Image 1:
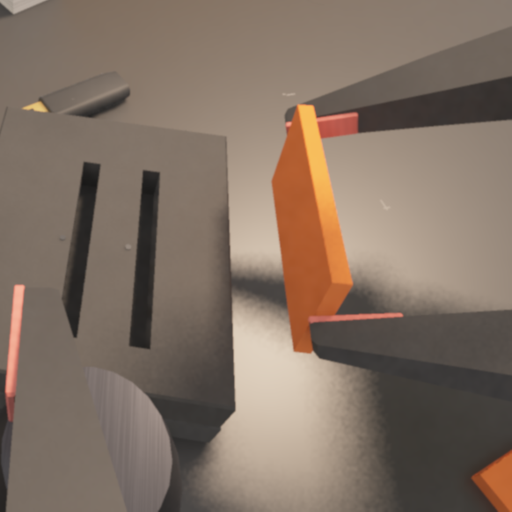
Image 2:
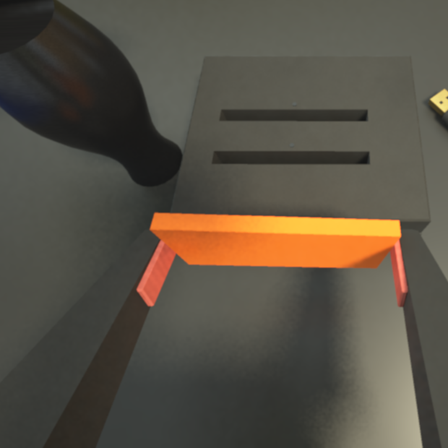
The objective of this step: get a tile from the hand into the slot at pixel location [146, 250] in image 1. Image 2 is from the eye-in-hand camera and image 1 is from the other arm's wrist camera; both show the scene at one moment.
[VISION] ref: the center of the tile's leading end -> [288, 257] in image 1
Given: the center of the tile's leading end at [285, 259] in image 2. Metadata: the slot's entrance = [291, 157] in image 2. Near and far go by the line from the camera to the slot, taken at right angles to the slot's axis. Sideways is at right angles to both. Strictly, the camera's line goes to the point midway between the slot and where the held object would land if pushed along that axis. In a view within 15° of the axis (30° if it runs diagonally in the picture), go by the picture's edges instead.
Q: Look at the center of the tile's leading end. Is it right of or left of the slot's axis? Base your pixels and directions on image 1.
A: right

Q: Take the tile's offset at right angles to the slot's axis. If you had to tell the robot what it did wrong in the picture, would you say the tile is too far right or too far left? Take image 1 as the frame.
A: I'd say it's too far right.
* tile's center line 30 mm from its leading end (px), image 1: [316, 194]
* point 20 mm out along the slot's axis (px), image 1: [156, 215]
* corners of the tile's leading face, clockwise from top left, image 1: [271, 181], [284, 182], [310, 354], [293, 352]
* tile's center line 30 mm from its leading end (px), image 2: [280, 231]
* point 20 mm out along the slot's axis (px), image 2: [284, 133]
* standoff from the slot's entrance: 6 mm
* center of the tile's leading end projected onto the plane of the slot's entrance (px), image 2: [287, 263]
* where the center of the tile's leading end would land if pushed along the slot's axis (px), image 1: [282, 267]
